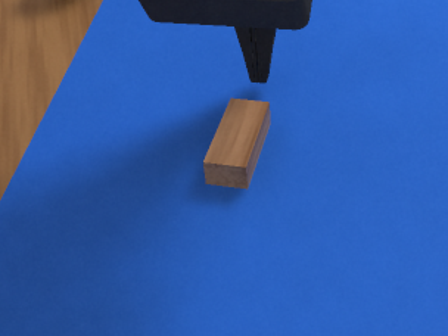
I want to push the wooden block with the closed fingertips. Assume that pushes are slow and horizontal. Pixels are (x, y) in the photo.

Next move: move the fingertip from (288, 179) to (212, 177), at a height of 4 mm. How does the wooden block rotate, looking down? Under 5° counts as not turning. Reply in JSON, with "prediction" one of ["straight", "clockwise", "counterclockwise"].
{"prediction": "clockwise"}
